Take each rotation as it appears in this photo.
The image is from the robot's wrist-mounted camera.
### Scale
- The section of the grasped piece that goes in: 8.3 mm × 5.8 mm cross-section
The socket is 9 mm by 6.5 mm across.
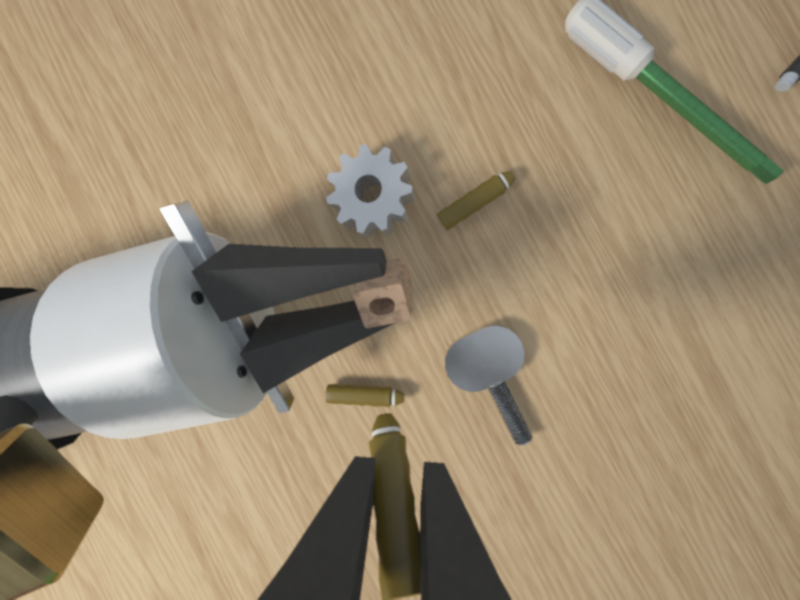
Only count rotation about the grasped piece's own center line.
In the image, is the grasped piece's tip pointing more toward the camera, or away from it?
away
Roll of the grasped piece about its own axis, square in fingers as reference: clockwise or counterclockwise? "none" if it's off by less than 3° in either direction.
counterclockwise
